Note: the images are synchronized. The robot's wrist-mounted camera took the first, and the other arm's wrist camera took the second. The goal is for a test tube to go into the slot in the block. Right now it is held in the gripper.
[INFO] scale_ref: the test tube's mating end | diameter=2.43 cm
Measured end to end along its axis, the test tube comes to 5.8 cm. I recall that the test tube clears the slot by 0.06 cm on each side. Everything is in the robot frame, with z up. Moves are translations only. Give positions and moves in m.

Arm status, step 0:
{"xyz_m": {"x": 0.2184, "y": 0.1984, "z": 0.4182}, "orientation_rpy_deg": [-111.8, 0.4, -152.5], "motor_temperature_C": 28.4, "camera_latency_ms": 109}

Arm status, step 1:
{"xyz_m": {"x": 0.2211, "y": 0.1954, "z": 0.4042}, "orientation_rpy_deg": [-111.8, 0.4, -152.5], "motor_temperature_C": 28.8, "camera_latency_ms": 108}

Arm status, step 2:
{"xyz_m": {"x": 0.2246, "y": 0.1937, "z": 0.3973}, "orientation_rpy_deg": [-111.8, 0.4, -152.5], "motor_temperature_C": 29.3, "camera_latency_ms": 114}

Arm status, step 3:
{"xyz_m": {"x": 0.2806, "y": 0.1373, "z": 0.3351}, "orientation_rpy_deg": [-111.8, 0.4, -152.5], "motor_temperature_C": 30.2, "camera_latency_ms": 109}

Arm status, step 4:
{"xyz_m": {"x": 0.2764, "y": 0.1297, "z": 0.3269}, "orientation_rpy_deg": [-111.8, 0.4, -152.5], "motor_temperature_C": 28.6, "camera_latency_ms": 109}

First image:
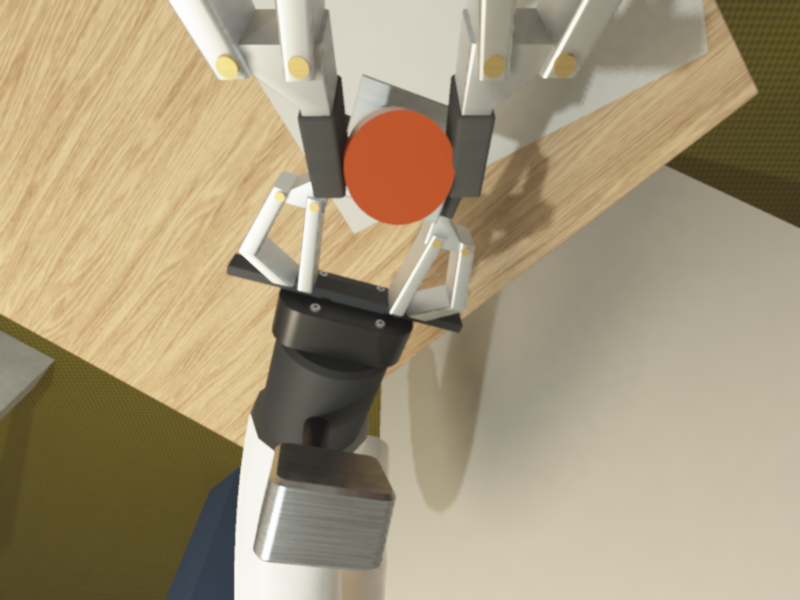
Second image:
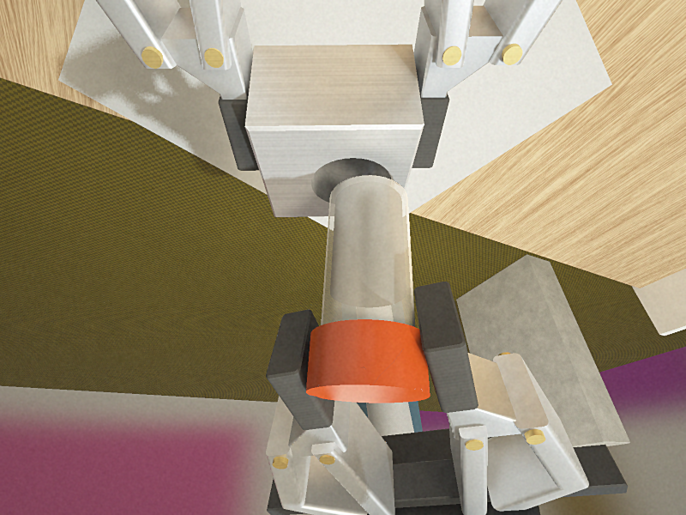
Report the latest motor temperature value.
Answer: 28.6 C

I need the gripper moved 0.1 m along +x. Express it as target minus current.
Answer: {"x": 0.1000, "y": 0.0000, "z": 0.0000}

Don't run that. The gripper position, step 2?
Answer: {"x": 0.2246, "y": 0.1937, "z": 0.3973}
